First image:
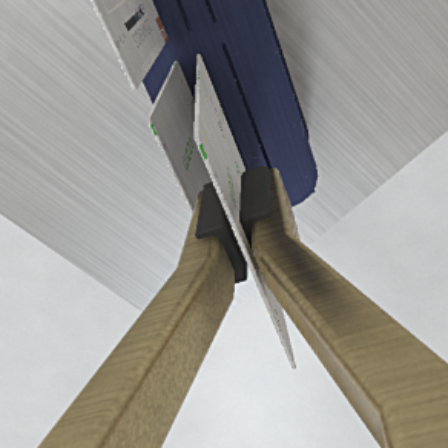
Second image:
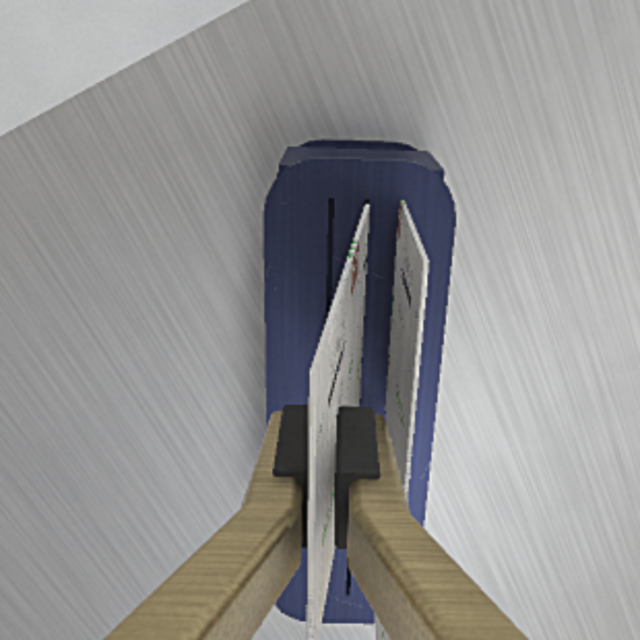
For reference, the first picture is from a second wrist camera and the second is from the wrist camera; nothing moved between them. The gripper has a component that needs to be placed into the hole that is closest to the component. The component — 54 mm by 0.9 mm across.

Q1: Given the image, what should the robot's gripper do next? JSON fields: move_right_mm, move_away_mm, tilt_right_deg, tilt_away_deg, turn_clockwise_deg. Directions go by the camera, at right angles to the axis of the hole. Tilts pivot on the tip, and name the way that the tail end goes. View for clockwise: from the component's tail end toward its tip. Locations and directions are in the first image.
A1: {"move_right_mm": 0.1, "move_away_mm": 0.1, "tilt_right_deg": -4, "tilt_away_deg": 5, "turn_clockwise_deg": 0}
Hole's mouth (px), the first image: (229, 129)
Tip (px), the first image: (229, 131)
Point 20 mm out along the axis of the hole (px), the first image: (227, 153)
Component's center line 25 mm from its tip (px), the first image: (233, 157)
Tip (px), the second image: (361, 318)
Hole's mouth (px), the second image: (361, 314)
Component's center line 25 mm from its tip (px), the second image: (352, 362)
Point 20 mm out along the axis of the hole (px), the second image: (364, 343)
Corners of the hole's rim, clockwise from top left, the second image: (363, 203), (369, 203), (359, 410), (354, 410)
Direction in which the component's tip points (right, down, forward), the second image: [0.11, -0.51, 0.85]
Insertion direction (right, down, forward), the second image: [0.00, -0.47, 0.88]
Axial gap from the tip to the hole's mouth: 3 mm
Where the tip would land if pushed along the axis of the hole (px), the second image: (361, 314)
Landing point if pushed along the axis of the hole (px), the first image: (229, 128)
